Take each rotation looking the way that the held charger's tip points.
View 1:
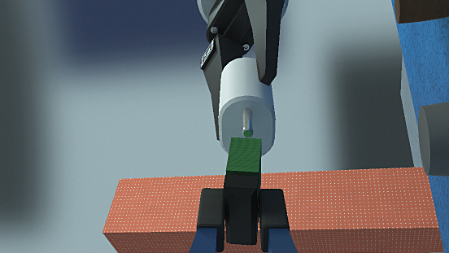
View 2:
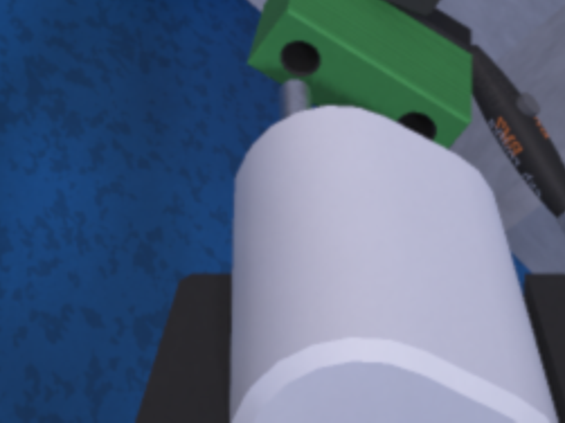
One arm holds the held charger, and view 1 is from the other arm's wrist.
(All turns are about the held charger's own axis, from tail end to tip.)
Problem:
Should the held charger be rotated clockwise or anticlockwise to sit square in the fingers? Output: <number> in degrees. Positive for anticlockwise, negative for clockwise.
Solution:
+31.0
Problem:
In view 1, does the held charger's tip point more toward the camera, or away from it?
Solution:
toward
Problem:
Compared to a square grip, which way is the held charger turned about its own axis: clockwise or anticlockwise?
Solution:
clockwise
